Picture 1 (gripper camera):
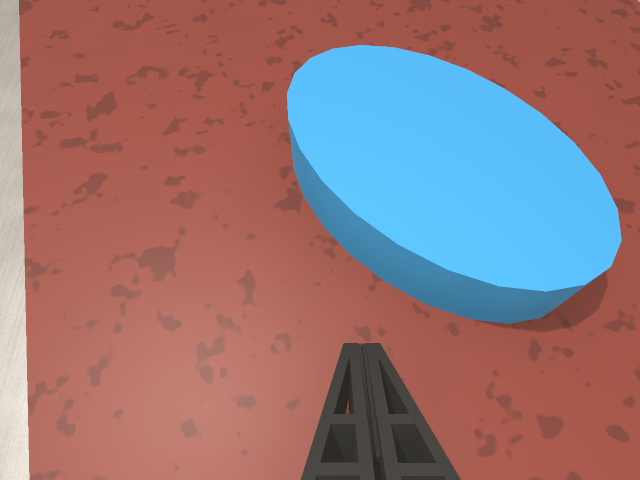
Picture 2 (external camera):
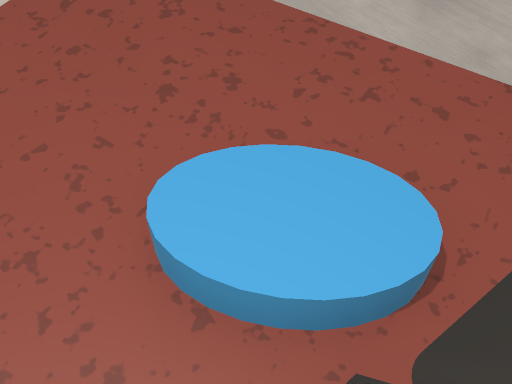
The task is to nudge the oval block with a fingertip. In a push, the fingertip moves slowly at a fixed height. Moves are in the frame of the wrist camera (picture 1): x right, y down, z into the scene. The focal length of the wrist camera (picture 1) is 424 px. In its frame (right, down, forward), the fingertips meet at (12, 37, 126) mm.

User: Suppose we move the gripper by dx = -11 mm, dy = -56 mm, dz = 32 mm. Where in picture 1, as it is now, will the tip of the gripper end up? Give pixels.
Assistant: (322, 187)

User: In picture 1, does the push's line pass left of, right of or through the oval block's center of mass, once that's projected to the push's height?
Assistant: Left of it

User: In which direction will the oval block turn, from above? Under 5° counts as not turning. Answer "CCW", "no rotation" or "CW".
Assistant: CW
